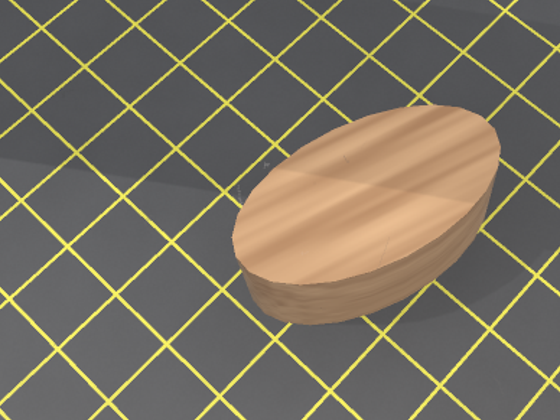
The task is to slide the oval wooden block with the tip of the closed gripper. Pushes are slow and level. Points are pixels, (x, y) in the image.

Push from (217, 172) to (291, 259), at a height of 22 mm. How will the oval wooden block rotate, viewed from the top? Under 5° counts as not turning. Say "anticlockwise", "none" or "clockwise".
anticlockwise
